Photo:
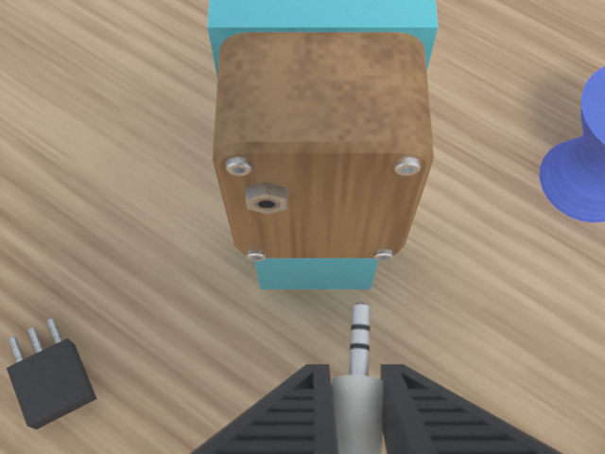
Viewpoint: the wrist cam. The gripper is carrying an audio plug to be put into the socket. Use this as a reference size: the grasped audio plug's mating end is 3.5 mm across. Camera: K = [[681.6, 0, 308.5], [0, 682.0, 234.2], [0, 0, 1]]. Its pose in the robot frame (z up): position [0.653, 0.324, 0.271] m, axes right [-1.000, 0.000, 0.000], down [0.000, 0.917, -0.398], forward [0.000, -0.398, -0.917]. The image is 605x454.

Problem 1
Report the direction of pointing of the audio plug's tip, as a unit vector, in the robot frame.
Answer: [-0.07, -1.00, 0.00]

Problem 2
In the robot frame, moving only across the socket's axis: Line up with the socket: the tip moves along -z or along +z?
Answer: -z

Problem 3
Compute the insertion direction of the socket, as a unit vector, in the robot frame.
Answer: [0.00, -1.00, 0.00]

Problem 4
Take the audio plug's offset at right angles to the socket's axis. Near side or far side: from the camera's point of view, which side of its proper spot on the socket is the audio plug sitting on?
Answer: Near side

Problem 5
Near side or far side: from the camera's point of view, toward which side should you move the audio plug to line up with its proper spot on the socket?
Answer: Far side

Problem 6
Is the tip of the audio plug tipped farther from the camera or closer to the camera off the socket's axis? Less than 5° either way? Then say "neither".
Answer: neither

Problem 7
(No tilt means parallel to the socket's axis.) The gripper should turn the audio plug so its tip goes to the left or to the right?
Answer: So the tip goes to the left.

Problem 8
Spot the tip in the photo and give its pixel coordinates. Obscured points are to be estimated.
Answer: (361, 304)

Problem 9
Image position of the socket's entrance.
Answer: (266, 204)

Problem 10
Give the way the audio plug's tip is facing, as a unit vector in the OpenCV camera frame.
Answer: [0.07, -0.92, 0.40]

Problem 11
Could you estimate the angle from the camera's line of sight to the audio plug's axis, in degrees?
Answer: 72

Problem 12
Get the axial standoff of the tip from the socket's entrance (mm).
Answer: 24.7

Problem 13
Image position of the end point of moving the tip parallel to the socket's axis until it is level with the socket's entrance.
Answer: (357, 185)

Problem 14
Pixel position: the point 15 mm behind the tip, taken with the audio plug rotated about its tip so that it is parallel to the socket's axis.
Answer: (364, 386)
